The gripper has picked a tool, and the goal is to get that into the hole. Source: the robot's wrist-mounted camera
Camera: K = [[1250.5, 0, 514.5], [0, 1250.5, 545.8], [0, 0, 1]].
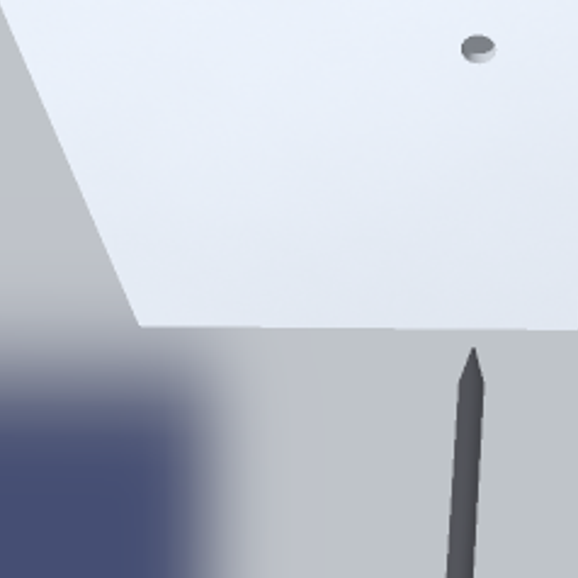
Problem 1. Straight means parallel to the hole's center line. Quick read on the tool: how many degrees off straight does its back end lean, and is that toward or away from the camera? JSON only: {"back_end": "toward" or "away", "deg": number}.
{"back_end": "away", "deg": 9}
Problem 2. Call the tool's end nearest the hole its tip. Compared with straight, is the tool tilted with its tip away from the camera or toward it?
It's tilted with its tip toward the camera.
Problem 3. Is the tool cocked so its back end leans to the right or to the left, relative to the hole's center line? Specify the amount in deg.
Left, 1°
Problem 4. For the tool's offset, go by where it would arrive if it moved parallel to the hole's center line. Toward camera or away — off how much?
9.5 mm away from the camera.
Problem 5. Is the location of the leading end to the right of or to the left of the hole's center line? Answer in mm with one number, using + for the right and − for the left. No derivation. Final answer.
0.6
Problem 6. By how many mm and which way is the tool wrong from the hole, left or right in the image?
0.6 mm right
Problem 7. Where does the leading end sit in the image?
(473, 348)
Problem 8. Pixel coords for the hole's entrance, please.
(478, 49)
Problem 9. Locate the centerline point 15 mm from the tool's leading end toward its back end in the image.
(466, 472)
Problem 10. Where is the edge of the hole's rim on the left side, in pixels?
(460, 48)
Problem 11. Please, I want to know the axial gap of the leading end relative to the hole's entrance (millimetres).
36.7 mm
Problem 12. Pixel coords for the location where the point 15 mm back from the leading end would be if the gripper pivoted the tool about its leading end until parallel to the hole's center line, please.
(469, 462)
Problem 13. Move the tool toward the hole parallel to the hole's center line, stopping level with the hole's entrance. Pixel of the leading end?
(481, 111)
